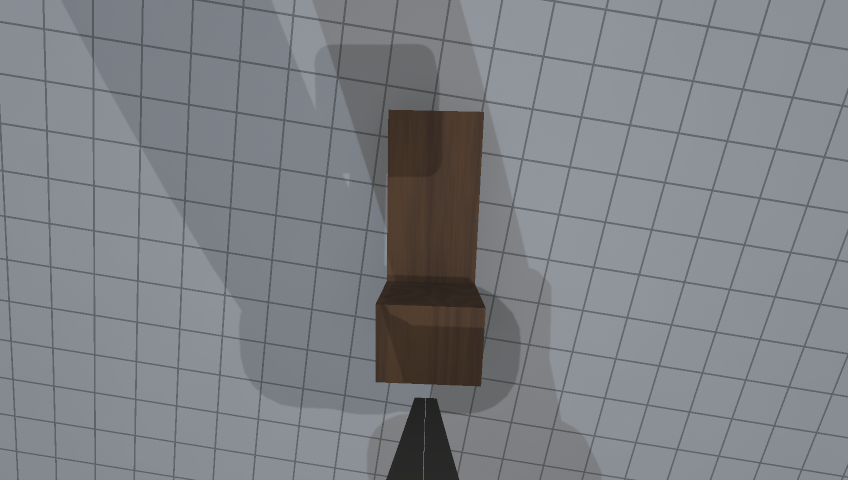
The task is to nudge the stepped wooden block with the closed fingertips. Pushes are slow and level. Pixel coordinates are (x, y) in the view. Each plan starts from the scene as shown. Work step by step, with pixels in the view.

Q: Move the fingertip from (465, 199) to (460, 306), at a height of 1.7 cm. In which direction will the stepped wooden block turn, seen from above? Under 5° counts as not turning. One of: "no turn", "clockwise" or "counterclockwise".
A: Center of mass: (431, 271)
Looking along the push, its line passes 1.4 cm left of the center of mass.
Pushing on the left turns it clockwise.
Answer: clockwise

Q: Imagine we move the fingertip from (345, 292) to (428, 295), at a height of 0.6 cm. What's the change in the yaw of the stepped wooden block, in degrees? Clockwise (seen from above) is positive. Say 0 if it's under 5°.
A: Center of mass: (431, 271)
Looking along the push, its line passes 1.5 cm right of the center of mass.
Pushing on the right turns it counterclockwise.
Answer: -19

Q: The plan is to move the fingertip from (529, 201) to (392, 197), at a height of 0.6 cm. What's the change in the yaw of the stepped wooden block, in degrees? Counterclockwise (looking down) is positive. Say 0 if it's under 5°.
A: Center of mass: (431, 271)
Looking along the push, its line passes 3.3 cm right of the center of mass.
Pushing on the right turns it counterclockwise.
Answer: 42
